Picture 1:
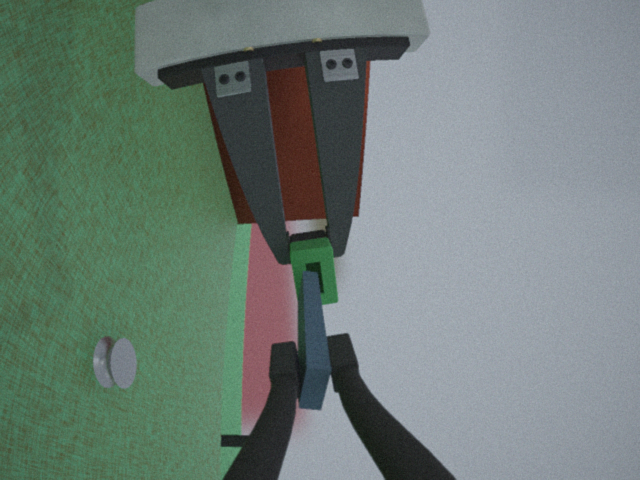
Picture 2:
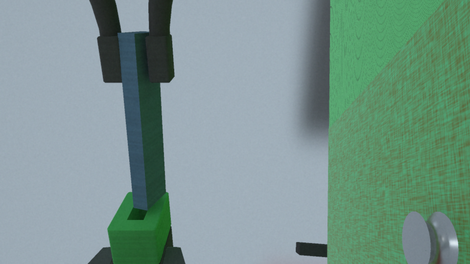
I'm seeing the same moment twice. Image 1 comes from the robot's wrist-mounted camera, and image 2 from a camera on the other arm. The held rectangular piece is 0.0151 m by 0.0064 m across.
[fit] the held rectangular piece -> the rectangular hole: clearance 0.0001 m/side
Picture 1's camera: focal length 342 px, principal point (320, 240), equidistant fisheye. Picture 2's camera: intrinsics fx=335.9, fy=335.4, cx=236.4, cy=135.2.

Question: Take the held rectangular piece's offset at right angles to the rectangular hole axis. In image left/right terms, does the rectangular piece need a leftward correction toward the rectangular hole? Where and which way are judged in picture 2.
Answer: Yes
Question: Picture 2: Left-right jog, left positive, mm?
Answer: 4 mm
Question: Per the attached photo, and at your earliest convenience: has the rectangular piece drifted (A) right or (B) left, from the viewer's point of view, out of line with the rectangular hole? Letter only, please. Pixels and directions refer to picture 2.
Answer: A
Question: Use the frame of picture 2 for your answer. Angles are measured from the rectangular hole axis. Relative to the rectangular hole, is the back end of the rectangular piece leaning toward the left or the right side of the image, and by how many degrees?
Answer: Toward the right side, 2 degrees
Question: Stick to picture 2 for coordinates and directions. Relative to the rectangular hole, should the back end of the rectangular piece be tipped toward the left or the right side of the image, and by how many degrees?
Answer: Toward the left side, 2 degrees
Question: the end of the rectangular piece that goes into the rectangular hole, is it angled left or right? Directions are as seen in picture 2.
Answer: left
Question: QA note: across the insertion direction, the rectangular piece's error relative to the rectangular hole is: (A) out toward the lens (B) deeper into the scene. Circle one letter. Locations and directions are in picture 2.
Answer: B
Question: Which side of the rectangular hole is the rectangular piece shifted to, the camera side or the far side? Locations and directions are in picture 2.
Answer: The far side, 1 mm.
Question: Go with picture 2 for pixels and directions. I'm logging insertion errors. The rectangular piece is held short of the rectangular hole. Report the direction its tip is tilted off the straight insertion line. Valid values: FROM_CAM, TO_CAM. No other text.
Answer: TO_CAM
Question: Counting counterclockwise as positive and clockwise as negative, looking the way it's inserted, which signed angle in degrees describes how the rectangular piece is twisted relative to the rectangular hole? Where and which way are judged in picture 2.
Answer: -17°
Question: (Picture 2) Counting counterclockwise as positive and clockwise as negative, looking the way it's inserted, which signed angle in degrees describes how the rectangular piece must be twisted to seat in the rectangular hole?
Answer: 17°
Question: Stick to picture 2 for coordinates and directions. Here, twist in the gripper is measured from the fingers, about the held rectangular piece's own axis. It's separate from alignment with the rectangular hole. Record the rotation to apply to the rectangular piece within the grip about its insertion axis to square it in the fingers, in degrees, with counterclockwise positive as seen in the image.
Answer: +17°
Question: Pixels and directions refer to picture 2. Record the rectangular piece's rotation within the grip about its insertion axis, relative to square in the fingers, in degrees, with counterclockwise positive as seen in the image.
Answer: -17°
